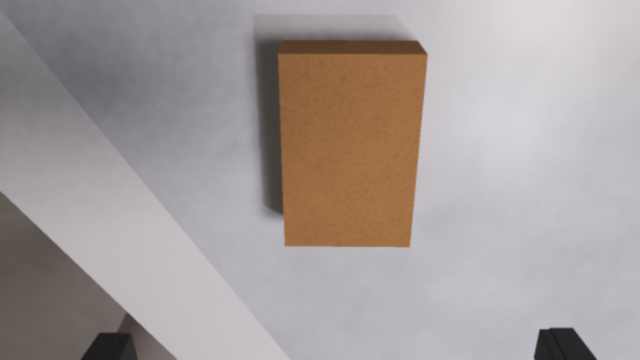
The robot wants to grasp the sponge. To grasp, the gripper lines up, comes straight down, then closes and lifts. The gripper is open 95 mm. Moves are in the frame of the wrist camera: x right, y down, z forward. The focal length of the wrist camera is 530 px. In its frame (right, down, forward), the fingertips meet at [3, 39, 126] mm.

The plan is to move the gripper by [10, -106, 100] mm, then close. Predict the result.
The fingers miss it, and close on air.
